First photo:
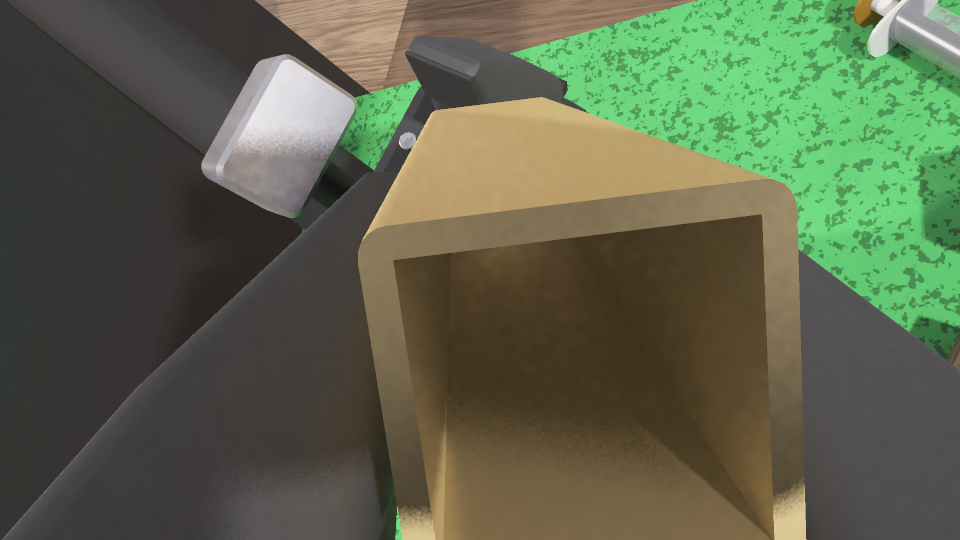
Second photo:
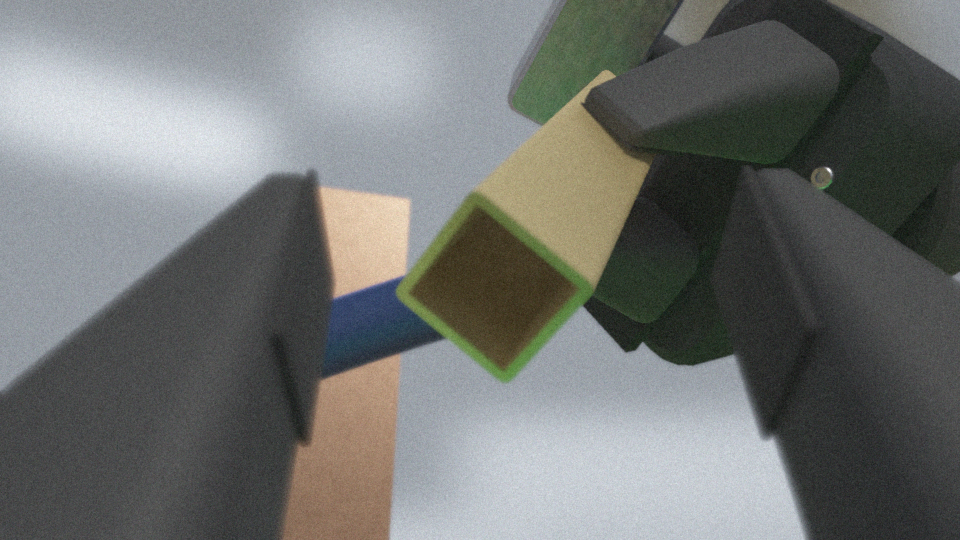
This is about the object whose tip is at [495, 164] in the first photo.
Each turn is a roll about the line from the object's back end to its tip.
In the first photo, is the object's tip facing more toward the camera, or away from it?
Away
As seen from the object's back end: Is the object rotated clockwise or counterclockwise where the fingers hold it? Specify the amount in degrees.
Counterclockwise, 7°
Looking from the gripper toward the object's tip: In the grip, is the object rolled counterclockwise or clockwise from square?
Counterclockwise
